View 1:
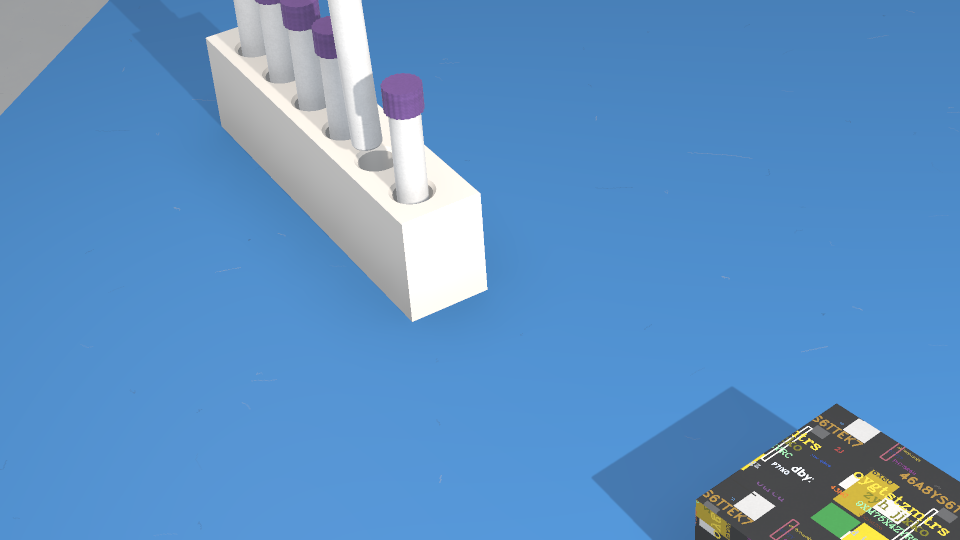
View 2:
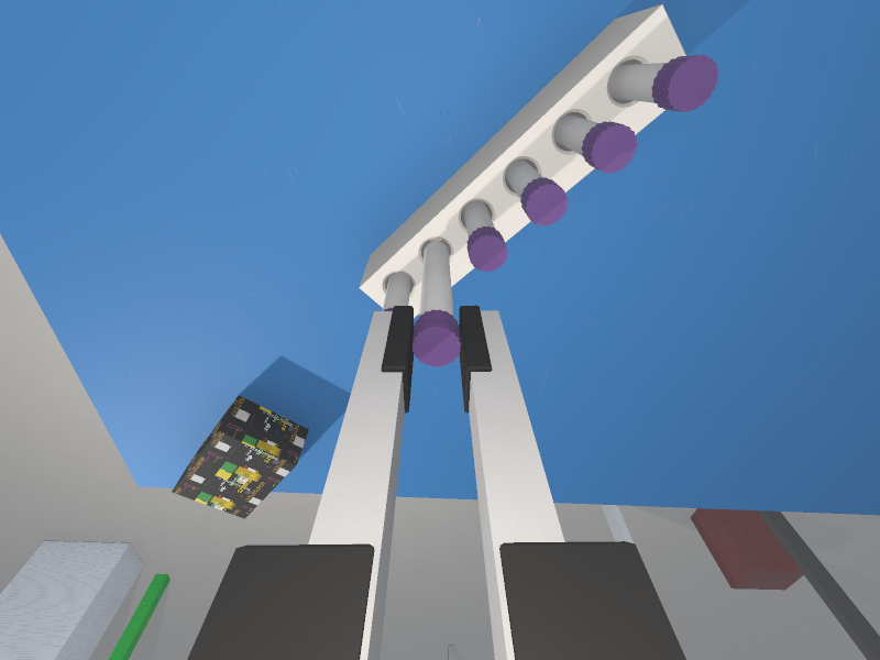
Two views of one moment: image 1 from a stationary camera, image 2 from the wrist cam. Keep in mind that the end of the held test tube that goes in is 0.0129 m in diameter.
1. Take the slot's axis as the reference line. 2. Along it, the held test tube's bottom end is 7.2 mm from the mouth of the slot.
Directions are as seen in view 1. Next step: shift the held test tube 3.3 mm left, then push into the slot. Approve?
No. That move goes the wrong way. Move the held test tube 3.3 mm right. Then guide it straight in.
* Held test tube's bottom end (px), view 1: (367, 143)
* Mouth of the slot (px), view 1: (377, 158)
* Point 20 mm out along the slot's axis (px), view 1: (372, 117)
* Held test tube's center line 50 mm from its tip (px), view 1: (350, 36)
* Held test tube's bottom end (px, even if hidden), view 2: (436, 252)
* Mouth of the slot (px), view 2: (436, 253)
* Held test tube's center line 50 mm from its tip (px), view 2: (436, 294)
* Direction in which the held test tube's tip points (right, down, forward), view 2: [-0.01, -0.52, 0.85]
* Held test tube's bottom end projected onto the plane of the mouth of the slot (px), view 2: (436, 247)
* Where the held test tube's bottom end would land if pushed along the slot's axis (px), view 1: (369, 157)
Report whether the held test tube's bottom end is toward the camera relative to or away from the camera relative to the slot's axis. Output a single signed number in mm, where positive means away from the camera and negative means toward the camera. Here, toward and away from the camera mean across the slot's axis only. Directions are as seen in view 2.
-3.5
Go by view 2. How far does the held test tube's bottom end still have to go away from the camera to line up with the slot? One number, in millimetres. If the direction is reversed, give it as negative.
3.5
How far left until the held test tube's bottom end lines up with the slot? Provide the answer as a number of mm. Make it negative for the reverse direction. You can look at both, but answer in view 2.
0.2
